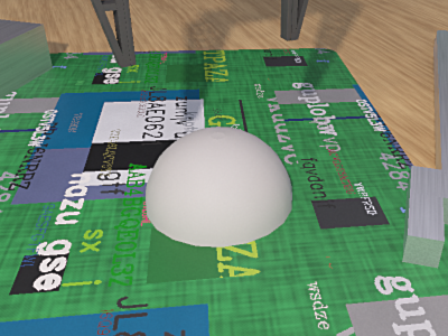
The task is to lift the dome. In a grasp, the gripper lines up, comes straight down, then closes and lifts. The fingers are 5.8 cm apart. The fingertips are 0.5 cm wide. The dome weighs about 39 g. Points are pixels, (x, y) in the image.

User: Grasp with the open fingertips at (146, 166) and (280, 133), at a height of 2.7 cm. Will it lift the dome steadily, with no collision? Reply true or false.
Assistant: false
